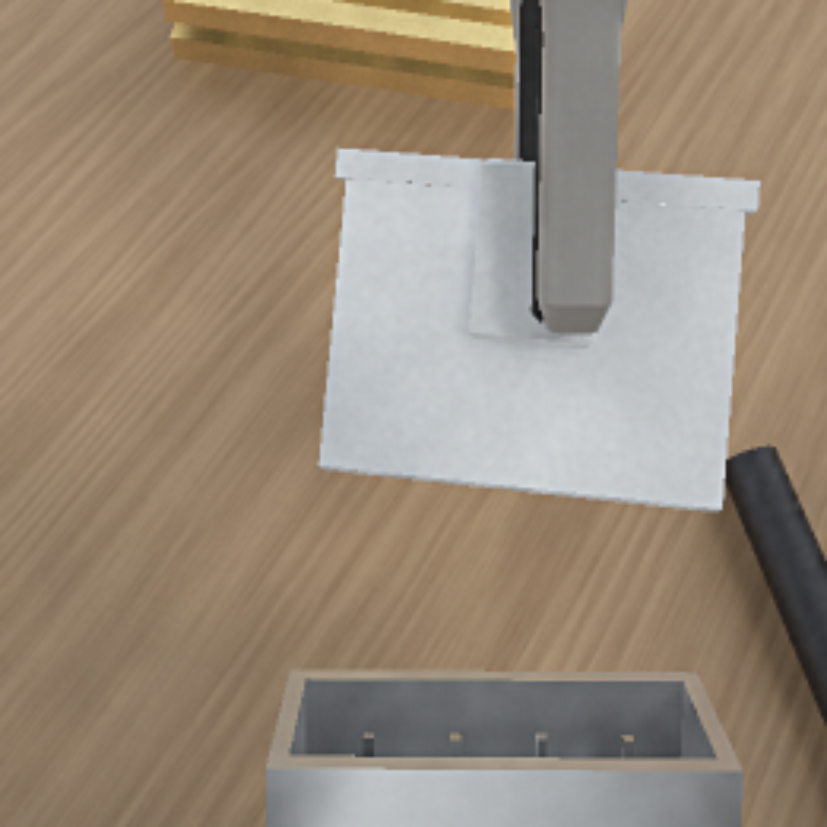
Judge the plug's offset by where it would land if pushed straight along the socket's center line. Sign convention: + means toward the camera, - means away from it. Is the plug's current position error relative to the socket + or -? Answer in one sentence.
The error is -.
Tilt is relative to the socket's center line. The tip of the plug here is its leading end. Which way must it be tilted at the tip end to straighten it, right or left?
right
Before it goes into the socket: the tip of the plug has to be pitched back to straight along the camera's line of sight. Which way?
Away from the lens
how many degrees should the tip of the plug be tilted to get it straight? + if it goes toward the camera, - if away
-11°
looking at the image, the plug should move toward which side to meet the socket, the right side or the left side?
the left side
